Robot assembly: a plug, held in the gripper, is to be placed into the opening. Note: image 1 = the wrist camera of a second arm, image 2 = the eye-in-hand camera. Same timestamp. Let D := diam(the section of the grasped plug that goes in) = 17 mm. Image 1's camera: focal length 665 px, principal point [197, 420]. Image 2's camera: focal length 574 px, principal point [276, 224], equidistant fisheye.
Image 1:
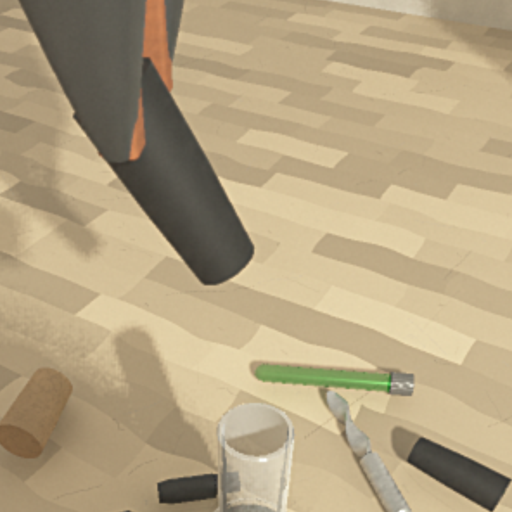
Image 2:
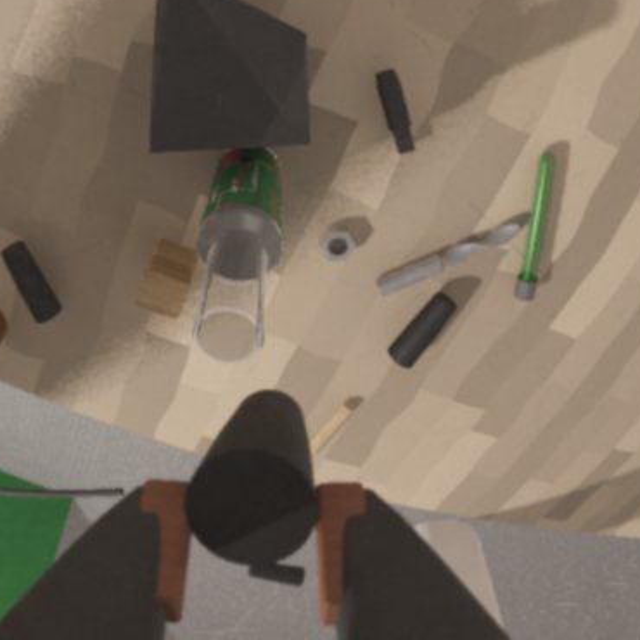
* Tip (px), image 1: [226, 262]
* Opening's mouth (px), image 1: [255, 430]
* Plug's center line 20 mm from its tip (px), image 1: [179, 191]
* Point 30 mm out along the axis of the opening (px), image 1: [259, 344]
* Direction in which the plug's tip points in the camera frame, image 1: [0.52, 0.60, 0.61]
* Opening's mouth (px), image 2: [228, 337]
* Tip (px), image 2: [269, 422]
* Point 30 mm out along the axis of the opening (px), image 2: [219, 411]
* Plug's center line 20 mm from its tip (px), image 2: [262, 453]
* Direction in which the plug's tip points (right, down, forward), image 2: [0.05, 0.07, 1.00]
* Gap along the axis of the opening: 4.31 cm
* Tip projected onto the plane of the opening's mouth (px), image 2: [271, 308]
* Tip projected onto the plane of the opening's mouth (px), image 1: [226, 393]
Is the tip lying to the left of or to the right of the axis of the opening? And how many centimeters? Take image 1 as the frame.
Left, 0.79 cm
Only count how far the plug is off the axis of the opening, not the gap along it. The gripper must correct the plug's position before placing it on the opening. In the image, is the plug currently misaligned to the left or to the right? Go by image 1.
To the left
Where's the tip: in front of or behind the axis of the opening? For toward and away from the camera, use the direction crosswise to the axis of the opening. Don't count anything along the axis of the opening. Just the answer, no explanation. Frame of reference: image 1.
Behind
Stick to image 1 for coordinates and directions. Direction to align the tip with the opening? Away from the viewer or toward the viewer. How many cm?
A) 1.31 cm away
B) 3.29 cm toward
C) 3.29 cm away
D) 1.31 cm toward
D
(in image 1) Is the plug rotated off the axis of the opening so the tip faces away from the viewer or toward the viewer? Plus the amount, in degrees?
Toward, 1 degree
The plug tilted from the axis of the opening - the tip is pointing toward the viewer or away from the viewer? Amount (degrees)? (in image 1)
Toward, 1 degree
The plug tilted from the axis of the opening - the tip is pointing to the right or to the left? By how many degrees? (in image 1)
Right, 29 degrees
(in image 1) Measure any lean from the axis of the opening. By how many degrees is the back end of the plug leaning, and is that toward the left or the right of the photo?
29°, toward the left.
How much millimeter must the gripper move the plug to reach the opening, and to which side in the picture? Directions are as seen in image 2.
11.2 mm to the left
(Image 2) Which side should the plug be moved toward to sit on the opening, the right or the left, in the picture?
left
